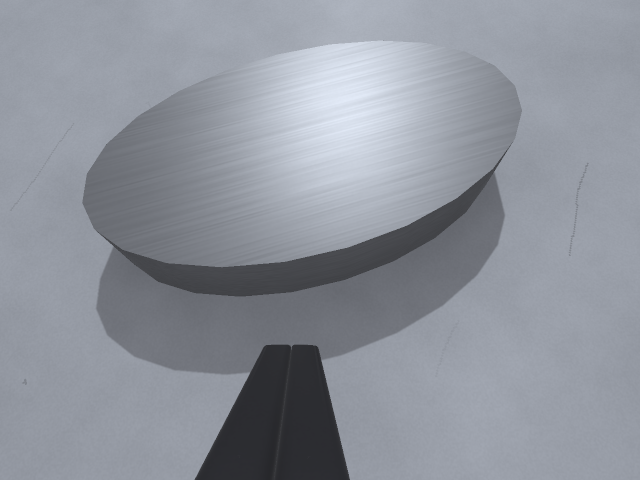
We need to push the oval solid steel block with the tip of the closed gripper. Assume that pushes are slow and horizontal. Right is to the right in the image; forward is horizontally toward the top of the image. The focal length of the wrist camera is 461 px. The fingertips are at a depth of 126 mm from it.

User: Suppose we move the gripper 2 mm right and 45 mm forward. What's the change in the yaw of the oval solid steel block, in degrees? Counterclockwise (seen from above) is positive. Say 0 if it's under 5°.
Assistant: 0

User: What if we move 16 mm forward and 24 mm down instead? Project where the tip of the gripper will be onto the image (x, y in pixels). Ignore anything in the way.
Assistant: (297, 313)

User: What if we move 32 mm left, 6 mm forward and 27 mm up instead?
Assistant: (141, 304)

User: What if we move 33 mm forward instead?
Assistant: (294, 238)

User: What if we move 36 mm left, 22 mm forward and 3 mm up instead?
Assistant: (167, 272)

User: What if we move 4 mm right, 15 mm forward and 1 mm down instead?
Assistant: (307, 298)

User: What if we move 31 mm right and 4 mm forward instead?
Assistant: (403, 335)
